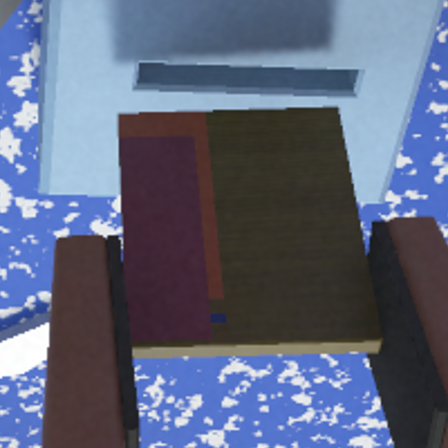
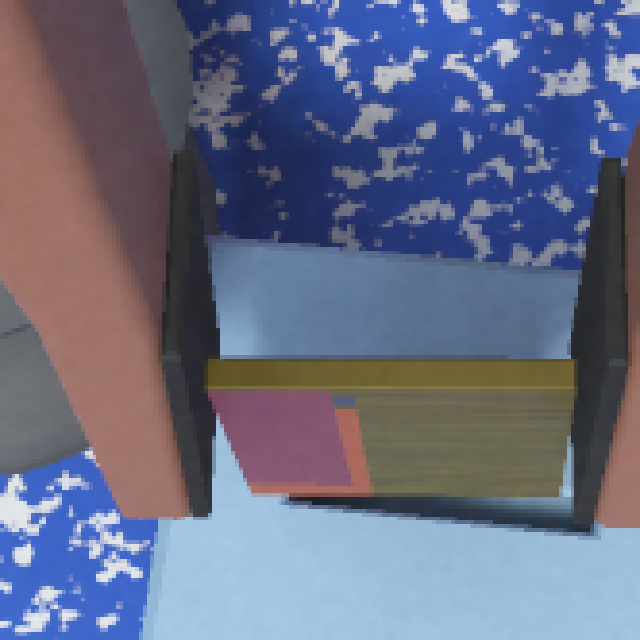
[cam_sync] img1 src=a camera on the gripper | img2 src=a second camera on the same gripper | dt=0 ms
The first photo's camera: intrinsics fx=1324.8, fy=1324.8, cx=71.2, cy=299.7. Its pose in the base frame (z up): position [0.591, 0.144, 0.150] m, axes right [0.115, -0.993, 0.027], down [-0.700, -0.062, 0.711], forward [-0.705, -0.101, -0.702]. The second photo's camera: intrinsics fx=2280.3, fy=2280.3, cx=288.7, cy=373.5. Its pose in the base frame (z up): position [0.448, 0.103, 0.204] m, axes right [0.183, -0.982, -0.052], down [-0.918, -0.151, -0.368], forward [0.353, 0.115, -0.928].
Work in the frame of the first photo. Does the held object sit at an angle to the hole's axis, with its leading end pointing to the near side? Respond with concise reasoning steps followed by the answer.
Leading end at (227, 115)
30 mm back along its center line: (251, 333)
If it were straight, that would be at (262, 312)
The difference has a component of 20.6 px to the far side
At about 7.2 px/mm, that's 20.6 / 7.2 = 2.9 mm
Its rear end leans asin(2.9 / 30) = 6° that way, so its leading end points to the near side
Answer: yes

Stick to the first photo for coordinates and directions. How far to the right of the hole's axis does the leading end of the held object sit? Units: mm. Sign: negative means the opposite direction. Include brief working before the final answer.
Leading end at (227, 115), hole at (248, 79)
Gap along the axis ≈ 5.5 mm
Pushed straight in, it lands at (221, 85)
Its miss has a component of 27.1 px left
Scale that way ≈ 9.01 px/mm
Offset = 27.1 / 9.01 = 3.0 mm
Answer: -3.0

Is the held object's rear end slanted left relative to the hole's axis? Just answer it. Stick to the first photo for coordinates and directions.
yes

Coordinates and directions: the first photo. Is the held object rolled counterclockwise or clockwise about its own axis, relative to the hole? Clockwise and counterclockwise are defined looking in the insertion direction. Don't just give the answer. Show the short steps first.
Across its leading end, its midline runs from (117, 118) to (337, 112)
Matched to the hole, that would run from (118, 111) to (335, 120)
So it's rolled about 6° counterclockwise
Answer: counterclockwise
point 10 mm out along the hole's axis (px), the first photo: (259, 135)
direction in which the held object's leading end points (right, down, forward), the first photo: [-0.01, -0.78, 0.63]
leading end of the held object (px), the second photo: (405, 483)
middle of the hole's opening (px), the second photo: (442, 498)
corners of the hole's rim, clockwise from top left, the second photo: (291, 465), (598, 497), (595, 532), (287, 499)
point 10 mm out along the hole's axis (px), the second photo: (443, 457)
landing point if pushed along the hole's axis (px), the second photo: (405, 505)
